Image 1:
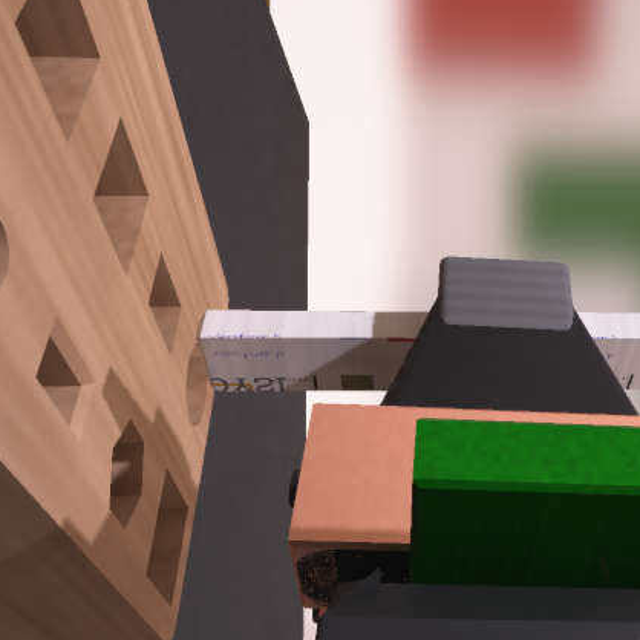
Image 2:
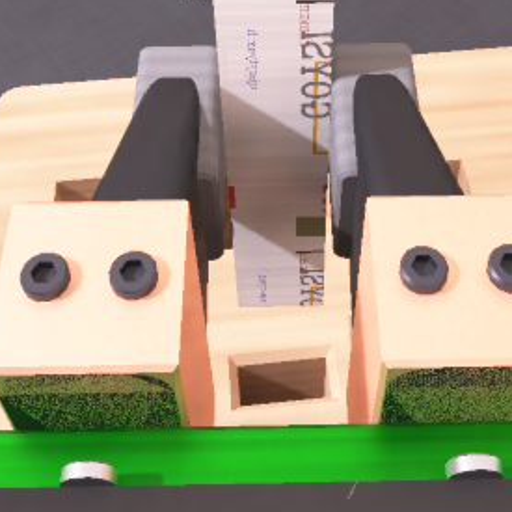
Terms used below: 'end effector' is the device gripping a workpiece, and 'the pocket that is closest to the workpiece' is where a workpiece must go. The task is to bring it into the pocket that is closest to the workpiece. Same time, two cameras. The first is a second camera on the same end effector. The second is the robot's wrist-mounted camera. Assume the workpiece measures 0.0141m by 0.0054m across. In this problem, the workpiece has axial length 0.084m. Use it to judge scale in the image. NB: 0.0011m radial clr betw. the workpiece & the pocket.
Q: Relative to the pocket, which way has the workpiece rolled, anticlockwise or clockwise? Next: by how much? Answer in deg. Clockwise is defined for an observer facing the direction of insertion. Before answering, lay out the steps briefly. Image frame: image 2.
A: Across its tip, its midline runs from [244, 295] to [316, 294]
Matched to the pocket, that would run from [244, 298] to [316, 291]
So it's rolled about 5° clockwise
Final answer: Clockwise, 5°
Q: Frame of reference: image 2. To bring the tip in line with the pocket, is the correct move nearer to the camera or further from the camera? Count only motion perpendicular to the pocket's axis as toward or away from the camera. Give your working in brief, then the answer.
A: Image 2: tip at [280, 294], pocket at [283, 377]
Image 1: tip at [204, 351], pocket at [68, 380]
Let g be the gap along the axis, d the offset away from image 2's camera, and s the offset to the right in image 2
s ≈ -0.2 mm
In image 2 it looks 12.9 mm out along the axis: 0.46 g + 0.89 d = 12.9
In image 1 it looks 18.8 mm out along the axis: 0.93 g + 0.21 d + 0.3 s = 18.8
Solving: g = 19.3 mm, d = 4.5 mm
Final answer: Nearer
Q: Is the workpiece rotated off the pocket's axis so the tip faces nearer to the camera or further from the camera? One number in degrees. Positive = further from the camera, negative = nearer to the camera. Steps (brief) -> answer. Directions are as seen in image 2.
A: Tip at [280, 294]
50 mm back along its center line: [275, 97]
If it were straight, that would be at [275, 90]
The difference has a component of 7.4 px nearer to the camera
At about 5.45 px/mm, that's 7.4 / 5.45 = 1.4 mm
Its back end leans asin(1.4 / 50) = 2° that way, so its tip points further from the camera
Final answer: +2
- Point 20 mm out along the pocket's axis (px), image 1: [205, 376]
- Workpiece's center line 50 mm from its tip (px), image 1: [516, 352]
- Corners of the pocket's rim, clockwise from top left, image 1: [57, 329], [91, 385], [79, 427], [42, 373]
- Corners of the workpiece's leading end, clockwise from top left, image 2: [244, 286], [316, 285], [317, 303], [244, 305]
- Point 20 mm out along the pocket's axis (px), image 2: [282, 317]
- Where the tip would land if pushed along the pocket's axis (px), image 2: [281, 352]
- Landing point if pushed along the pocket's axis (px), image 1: [76, 354]
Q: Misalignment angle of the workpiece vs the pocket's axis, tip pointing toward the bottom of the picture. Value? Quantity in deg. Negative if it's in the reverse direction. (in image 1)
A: -1
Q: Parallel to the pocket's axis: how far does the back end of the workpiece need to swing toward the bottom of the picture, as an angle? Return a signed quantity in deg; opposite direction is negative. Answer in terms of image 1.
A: -1
